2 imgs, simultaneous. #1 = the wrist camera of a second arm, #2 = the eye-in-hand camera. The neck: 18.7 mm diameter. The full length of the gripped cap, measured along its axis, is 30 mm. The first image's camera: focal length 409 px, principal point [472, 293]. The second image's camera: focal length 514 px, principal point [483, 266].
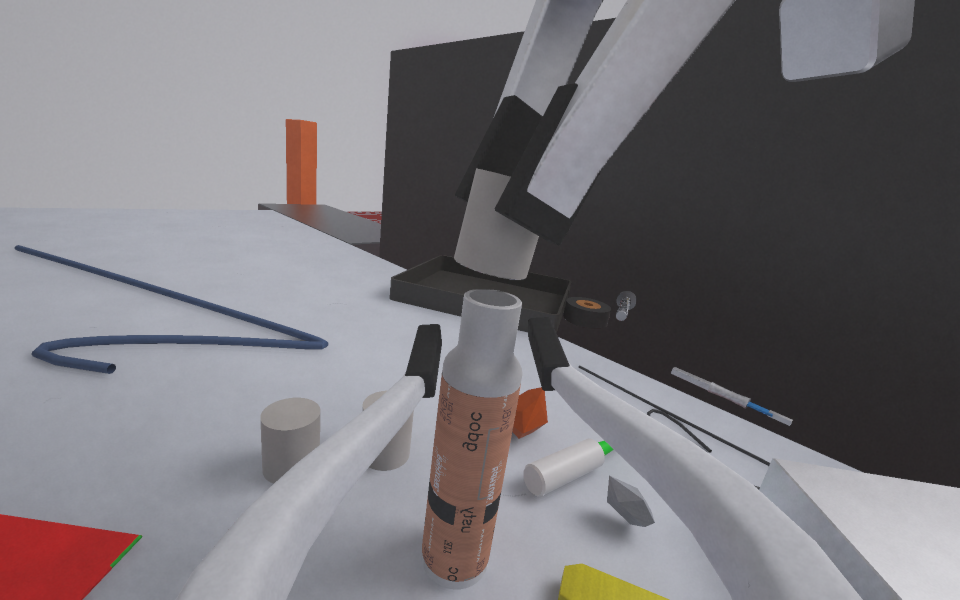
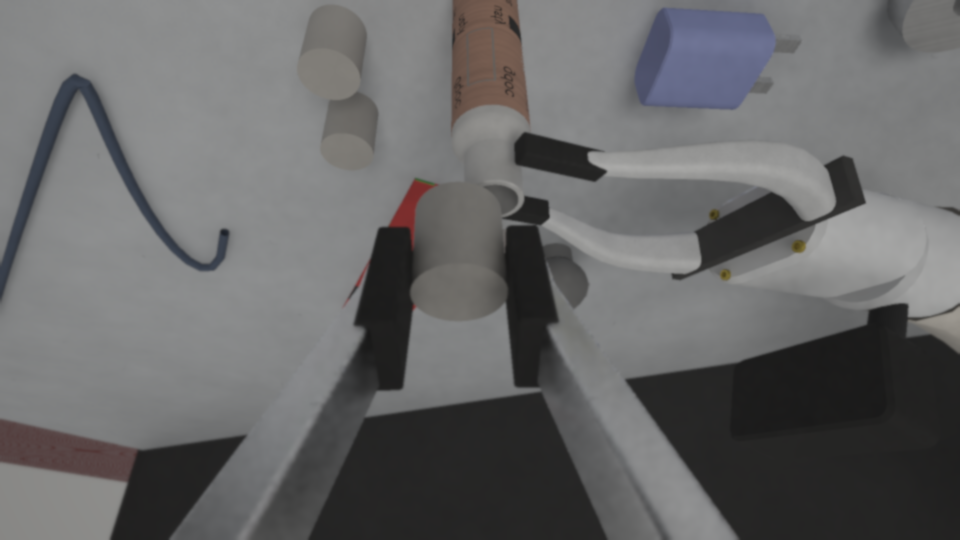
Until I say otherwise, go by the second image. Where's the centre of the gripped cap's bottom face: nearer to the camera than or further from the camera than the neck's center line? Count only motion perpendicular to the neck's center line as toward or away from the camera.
Nearer
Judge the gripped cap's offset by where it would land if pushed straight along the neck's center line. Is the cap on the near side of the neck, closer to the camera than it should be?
Yes
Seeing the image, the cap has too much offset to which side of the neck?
The left
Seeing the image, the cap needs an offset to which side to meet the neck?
The right
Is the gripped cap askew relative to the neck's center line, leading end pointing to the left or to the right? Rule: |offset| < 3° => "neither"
neither
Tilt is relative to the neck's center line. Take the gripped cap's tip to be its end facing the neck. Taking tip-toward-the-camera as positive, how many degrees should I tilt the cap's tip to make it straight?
8 degrees
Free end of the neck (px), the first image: [493, 297]
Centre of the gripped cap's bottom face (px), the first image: [490, 267]
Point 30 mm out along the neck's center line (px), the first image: [507, 202]
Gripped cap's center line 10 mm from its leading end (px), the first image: [498, 239]
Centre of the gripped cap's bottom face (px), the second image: [458, 213]
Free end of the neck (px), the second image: [494, 200]
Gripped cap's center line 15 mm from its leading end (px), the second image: [458, 251]
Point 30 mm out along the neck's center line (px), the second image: [498, 285]
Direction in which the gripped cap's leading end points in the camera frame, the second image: [-0.04, -0.77, 0.63]
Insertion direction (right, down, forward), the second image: [-0.03, -0.85, 0.53]
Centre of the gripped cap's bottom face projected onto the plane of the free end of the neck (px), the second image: [458, 195]
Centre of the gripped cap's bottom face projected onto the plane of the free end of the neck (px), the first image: [487, 286]
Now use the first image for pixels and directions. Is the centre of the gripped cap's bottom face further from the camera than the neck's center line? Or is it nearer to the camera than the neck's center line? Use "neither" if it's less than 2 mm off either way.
Further
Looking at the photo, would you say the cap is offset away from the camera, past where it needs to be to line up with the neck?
Yes
